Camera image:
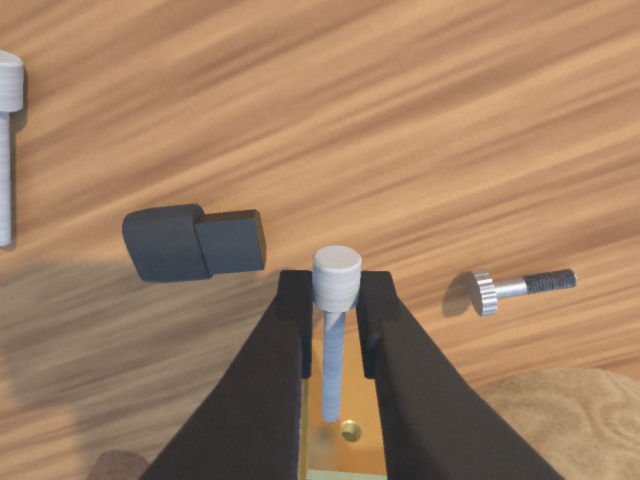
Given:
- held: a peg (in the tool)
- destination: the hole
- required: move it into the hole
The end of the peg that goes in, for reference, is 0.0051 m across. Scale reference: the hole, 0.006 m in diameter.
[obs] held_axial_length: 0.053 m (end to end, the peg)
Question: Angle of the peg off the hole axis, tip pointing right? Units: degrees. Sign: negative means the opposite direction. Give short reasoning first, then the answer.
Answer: Tip at (330, 413)
50 mm back along its center line: (336, 267)
If it were straight, that would be at (368, 271)
The difference has a component of 31.3 px left
At about 4.59 px/mm, that's 31.3 / 4.59 = 6.8 mm
Its rear end leans asin(6.8 / 50) = 8° that way, so its tip points right
Answer: 8
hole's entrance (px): (351, 431)
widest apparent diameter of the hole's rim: 22 px
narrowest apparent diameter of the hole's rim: 18 px
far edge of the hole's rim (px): (353, 422)
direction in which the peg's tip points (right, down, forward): [-0.01, 0.87, 0.50]
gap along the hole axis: 4.9 mm
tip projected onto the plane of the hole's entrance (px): (327, 424)
